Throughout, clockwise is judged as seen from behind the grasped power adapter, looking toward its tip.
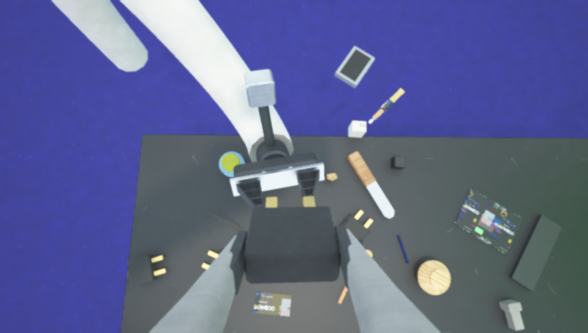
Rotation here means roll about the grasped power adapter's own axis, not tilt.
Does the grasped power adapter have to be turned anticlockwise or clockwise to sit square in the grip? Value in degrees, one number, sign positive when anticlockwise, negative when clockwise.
4
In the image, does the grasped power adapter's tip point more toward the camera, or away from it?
Away
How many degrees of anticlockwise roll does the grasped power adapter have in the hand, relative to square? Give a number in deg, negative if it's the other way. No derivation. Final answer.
-4
